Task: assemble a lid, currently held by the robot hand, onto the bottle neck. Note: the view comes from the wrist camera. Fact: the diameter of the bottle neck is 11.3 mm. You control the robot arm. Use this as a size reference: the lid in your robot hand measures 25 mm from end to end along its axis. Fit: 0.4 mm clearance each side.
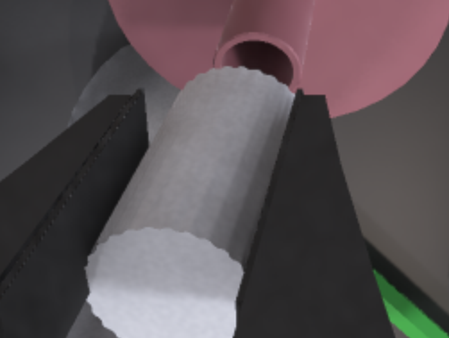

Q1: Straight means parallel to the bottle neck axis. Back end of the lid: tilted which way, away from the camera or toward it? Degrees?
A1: Toward the camera, 2°
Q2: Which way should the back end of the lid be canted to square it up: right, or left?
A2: It should be canted right.
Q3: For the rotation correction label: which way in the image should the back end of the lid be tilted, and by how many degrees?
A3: Right, 5°
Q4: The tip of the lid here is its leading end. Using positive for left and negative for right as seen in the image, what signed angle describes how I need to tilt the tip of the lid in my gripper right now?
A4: 5°
